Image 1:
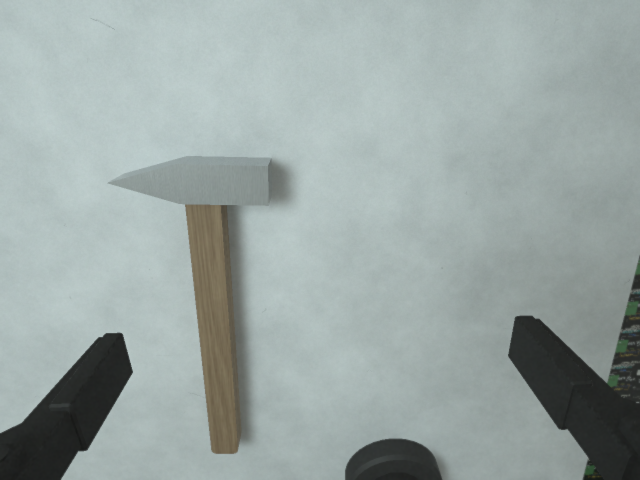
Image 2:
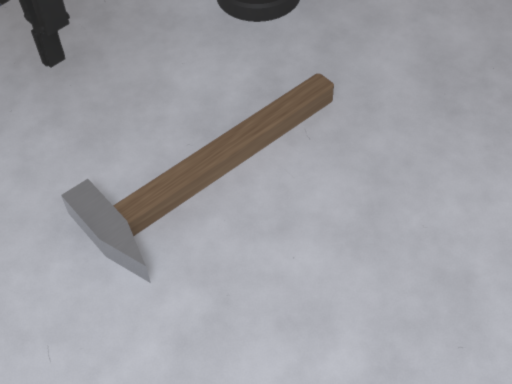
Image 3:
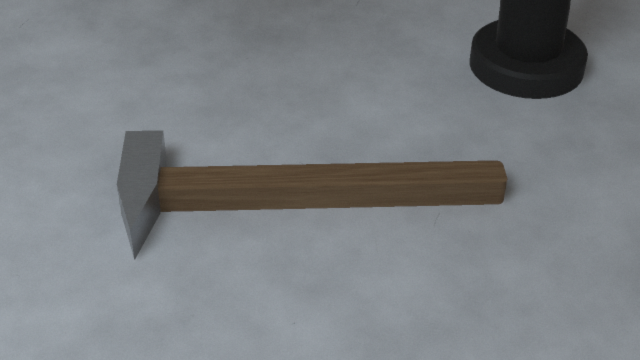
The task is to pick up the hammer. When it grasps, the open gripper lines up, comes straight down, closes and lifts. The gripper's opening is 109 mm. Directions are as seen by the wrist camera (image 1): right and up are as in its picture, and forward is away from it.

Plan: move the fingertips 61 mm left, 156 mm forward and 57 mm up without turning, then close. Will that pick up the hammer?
Yes

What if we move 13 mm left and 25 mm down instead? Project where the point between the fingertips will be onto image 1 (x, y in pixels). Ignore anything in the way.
(275, 431)

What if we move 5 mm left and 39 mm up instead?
(303, 209)

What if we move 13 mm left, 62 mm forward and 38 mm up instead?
(290, 220)

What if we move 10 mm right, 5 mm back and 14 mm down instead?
(357, 399)
